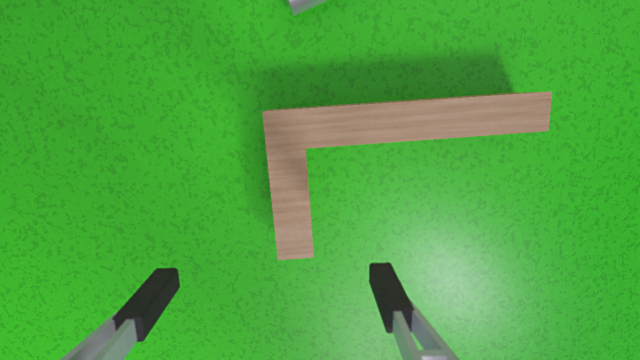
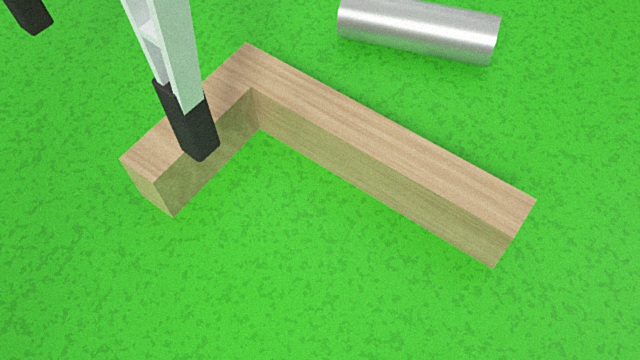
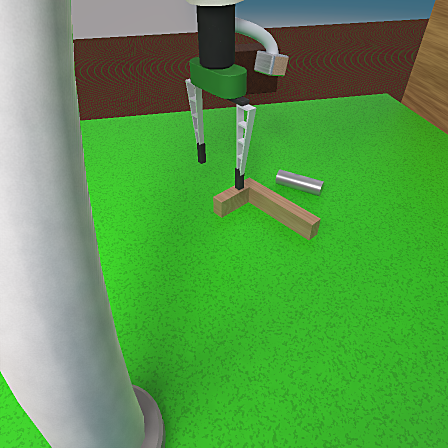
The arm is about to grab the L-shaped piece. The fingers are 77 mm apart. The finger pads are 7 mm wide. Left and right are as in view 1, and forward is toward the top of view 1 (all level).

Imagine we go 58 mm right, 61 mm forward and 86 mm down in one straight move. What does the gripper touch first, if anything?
The L-shaped piece
